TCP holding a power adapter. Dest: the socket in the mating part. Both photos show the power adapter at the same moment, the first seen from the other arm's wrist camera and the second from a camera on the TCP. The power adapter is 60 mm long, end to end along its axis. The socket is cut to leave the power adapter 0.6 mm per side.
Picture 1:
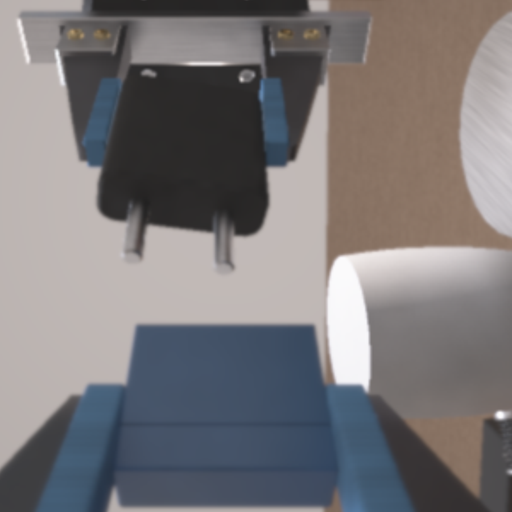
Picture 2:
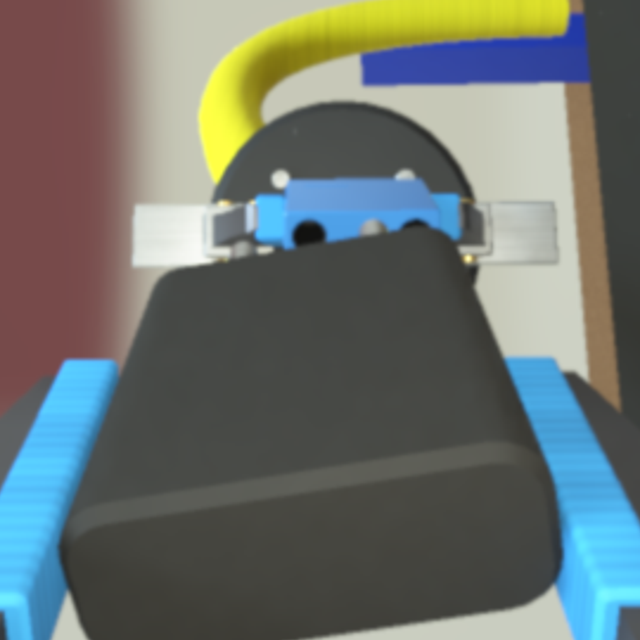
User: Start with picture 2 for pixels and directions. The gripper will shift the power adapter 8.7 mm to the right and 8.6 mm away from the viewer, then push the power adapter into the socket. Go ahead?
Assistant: Not yet. Swing the power adapter's back end 6.4° toward the viewer, pivoting on its leading end. Roll it 10.1° clockwise, as seen from its back end. Then make that move, and push it straight in.
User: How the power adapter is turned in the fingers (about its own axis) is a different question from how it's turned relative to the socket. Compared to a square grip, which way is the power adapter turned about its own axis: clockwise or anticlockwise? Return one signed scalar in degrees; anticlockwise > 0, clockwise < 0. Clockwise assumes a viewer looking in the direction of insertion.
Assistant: +10.1
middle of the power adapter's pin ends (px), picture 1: (178, 264)
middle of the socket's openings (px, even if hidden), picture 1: (225, 342)
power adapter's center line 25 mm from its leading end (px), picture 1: (184, 185)
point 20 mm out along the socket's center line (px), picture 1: (225, 260)
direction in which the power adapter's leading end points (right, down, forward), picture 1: [0.00, 0.66, -0.75]
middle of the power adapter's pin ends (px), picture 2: (308, 243)
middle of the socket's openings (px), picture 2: (362, 236)
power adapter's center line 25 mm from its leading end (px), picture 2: (309, 332)
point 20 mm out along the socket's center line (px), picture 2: (370, 274)
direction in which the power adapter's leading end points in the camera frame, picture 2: [0.00, -0.27, 0.96]
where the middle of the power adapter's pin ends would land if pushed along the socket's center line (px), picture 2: (308, 195)
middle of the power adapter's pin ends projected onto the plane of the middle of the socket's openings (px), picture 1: (167, 372)
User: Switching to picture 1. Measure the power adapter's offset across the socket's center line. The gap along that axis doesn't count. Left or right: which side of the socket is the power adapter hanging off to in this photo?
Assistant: left
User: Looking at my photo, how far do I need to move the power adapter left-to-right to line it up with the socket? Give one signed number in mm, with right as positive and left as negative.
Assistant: +9.1 mm
